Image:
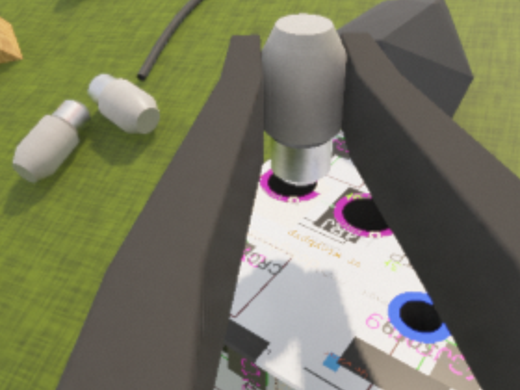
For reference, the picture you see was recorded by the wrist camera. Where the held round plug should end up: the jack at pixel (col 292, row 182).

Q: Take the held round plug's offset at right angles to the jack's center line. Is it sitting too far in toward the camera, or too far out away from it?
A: Too far in toward the camera
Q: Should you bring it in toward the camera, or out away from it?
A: Out away from it
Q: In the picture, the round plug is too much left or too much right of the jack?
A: Too much right
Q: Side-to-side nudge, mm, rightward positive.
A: -2.1 mm
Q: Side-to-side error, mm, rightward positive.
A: 2.1 mm
